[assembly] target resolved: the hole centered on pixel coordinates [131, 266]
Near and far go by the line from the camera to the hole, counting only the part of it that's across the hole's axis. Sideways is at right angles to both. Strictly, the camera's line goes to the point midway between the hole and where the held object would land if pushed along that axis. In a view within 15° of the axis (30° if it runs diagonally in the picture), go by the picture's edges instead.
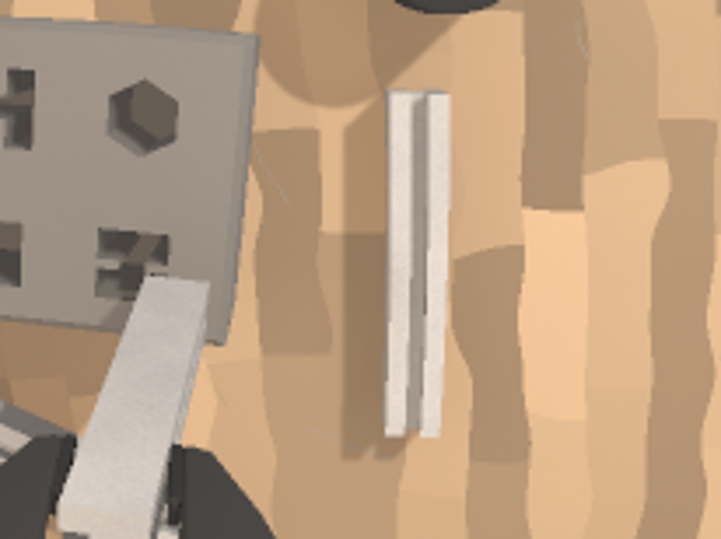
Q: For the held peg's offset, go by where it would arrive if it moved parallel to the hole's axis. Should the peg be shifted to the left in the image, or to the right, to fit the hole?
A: It should be shifted to the left.
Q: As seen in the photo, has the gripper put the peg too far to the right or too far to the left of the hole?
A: It has put it too far to the right.
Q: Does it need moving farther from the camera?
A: No.
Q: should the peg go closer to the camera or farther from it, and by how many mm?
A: closer to the camera, 2.5 mm
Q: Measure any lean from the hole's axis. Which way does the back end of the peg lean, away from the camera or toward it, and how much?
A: Away from the camera, 9 degrees.
